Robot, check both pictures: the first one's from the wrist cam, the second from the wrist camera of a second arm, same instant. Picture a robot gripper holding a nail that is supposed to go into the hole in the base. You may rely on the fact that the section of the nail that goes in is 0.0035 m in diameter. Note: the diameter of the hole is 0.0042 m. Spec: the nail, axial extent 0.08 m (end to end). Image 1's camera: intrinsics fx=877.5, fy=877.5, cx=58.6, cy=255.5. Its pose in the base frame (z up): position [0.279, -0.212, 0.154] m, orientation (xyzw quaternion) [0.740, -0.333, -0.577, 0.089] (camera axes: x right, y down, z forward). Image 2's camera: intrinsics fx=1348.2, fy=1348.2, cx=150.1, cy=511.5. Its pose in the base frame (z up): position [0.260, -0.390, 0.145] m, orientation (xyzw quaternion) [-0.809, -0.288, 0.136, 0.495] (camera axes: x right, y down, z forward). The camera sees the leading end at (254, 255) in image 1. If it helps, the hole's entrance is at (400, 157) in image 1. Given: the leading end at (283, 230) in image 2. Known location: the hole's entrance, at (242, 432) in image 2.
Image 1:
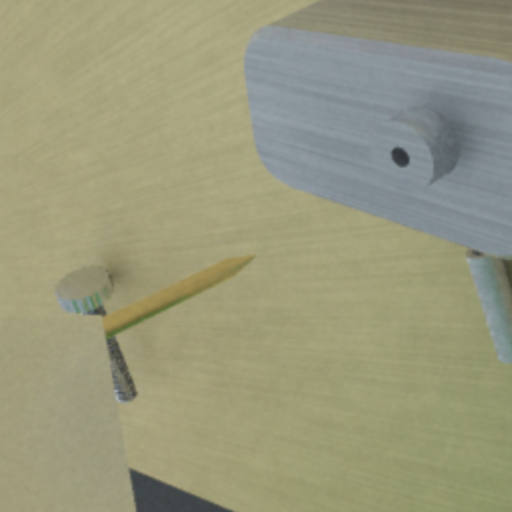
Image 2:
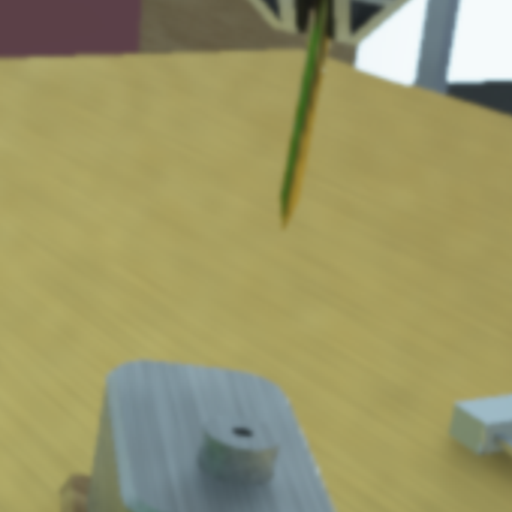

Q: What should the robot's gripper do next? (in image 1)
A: Tilt the nail's tail end 4° down in the image and 5° closer to the camera, pivoting on its leading end. Move the nail 2 mm up in the image and 1 mm farther from the camera. Then guide it straight in.
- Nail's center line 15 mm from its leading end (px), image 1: (180, 291)
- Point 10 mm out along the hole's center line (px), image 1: (363, 178)
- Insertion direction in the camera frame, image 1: [0.82, -0.44, 0.36]
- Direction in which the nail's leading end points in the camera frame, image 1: [0.88, -0.39, 0.27]
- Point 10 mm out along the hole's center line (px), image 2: (253, 382)
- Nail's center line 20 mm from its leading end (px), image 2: (306, 109)
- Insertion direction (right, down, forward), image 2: [-0.16, 0.87, 0.46]
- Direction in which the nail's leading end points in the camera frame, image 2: [-0.15, 0.92, 0.36]
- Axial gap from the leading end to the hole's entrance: 39 mm
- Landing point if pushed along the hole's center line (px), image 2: (239, 436)
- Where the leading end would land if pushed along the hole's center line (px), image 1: (409, 163)
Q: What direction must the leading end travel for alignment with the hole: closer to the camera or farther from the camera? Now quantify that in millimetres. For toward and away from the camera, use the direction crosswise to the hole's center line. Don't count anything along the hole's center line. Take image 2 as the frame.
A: 2 mm farther
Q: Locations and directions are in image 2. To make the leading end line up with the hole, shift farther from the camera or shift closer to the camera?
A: Farther
